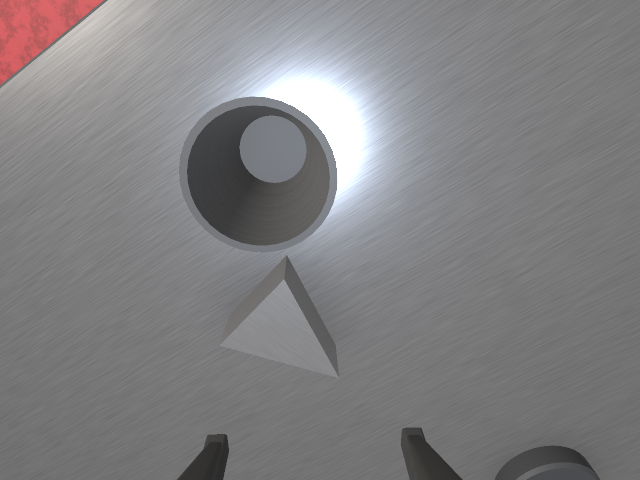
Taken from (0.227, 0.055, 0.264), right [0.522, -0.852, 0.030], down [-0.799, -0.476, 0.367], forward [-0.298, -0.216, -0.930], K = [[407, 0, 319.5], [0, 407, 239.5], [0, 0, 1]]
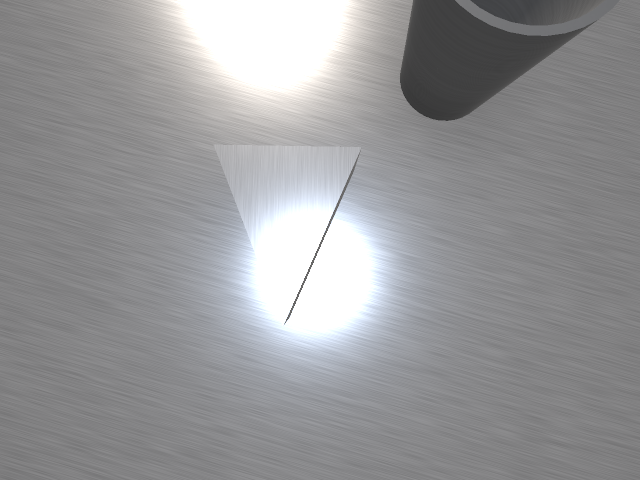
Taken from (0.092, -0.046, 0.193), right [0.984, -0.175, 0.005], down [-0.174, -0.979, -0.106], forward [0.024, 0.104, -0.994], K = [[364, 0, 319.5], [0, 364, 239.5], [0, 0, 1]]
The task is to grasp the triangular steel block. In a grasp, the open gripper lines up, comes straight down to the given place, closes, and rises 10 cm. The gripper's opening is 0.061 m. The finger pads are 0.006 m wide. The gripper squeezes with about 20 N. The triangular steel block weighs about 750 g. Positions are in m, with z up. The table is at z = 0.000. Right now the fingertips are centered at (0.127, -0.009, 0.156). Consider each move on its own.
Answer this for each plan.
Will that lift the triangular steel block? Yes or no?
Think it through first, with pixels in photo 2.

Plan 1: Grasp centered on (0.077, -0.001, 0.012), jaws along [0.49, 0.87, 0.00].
Open fingertips: (254, 253) and (294, 141)
Their height above the table: 0.012 m
Way in: a finger hits the triangular steel block at (256, 255).
Answer: No

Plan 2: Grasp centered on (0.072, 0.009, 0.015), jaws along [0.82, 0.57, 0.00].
Open fingertips: (215, 218) and (303, 135)
Their height above the table: 0.015 m
Way in: clear.
The fingers overlap it by 0.022 m from their tips.
They meet a corner or a slope.
That's too steep for friction to hold.
Answer: No
